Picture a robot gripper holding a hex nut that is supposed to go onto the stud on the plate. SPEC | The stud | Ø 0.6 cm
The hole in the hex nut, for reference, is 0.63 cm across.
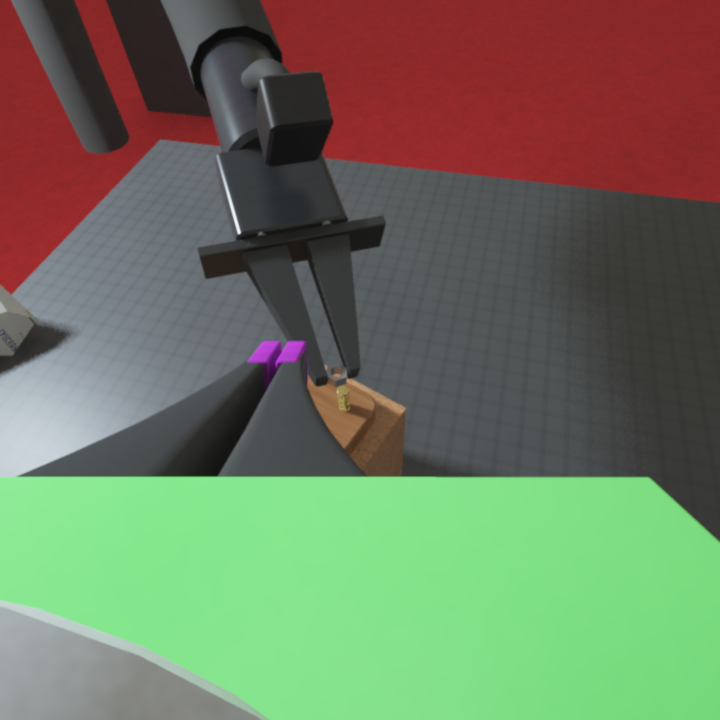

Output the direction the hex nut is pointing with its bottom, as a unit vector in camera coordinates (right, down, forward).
[-0.02, 0.68, 0.73]
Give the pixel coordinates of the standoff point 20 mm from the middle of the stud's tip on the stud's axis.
(339, 366)
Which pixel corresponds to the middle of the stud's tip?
(342, 390)
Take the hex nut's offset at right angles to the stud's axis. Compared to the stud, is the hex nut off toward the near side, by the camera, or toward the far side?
Toward the near side, 1.0 mm.
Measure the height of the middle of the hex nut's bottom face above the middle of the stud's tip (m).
0.0114
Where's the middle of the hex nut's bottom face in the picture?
(336, 379)
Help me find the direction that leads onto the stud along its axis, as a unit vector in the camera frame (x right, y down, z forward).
[0.04, 0.61, 0.79]
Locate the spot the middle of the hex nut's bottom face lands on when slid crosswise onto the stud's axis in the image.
(341, 376)
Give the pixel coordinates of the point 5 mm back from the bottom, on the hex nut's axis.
(336, 372)
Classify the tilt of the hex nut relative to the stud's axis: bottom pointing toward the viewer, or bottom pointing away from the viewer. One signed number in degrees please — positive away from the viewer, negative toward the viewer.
-5
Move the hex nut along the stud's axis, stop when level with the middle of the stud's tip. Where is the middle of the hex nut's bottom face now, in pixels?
(338, 392)
